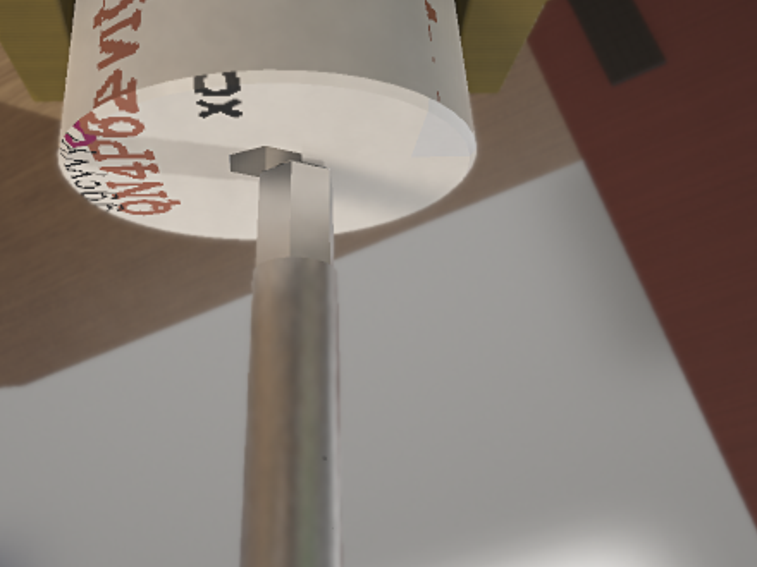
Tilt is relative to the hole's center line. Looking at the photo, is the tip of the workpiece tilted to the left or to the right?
To the right.

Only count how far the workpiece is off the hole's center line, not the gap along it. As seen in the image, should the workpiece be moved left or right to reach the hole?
Left

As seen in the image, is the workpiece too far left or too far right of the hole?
Too far right

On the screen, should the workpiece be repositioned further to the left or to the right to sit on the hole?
It should be repositioned further to the left.

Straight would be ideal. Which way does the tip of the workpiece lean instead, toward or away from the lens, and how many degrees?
Away from the lens, 7°

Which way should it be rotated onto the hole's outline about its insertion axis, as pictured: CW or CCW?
CW

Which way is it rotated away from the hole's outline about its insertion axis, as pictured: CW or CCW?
CCW

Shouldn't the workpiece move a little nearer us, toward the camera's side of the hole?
Yes

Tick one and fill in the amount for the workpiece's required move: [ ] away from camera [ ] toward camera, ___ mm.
Toward camera, 2 mm
